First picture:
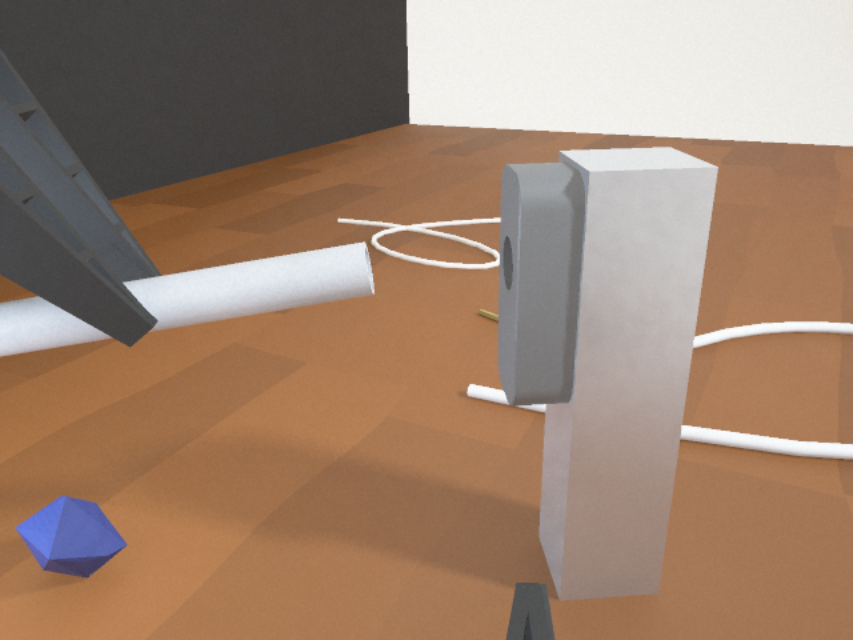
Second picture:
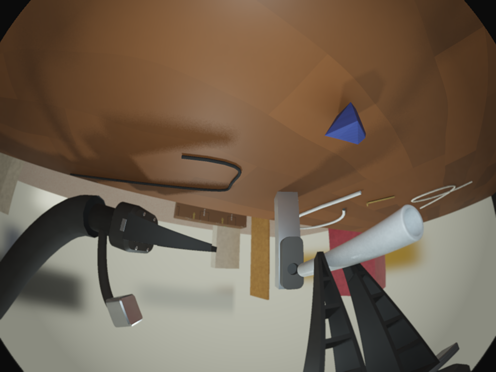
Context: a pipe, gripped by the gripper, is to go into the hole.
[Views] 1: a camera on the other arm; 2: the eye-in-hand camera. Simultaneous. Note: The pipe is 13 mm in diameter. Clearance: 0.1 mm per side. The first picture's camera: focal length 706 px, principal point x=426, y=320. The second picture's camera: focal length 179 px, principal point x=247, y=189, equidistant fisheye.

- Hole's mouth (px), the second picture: x=293, y=268
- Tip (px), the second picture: x=304, y=269
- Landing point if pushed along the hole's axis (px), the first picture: x=506, y=262
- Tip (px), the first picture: x=369, y=268
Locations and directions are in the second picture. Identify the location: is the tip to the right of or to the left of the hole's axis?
Right
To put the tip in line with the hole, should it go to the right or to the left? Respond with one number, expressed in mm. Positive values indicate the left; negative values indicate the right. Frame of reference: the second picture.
+1.5
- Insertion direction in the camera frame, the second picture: [0.00, 0.38, 0.92]
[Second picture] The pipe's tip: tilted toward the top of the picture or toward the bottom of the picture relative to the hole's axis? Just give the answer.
Down
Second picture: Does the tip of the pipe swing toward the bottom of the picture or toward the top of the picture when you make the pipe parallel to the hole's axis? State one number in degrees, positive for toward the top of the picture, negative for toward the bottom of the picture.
+8
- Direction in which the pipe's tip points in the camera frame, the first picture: [0.99, -0.16, -0.01]
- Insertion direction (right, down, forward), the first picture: [1.00, -0.05, 0.06]
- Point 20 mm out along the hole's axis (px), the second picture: x=298, y=269
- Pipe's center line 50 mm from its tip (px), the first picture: x=168, y=301
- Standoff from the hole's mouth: 33.8 mm
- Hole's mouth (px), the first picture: x=507, y=263
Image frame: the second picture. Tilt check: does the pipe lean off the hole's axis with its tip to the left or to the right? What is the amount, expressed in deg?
Left, 1°
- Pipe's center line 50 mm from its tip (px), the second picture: x=328, y=261
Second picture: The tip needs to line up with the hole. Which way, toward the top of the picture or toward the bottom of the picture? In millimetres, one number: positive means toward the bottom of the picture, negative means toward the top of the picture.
+0.3
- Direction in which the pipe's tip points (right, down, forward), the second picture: [-0.03, 0.51, 0.86]
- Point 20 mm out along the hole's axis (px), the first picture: x=426, y=266
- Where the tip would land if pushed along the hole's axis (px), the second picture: x=294, y=268
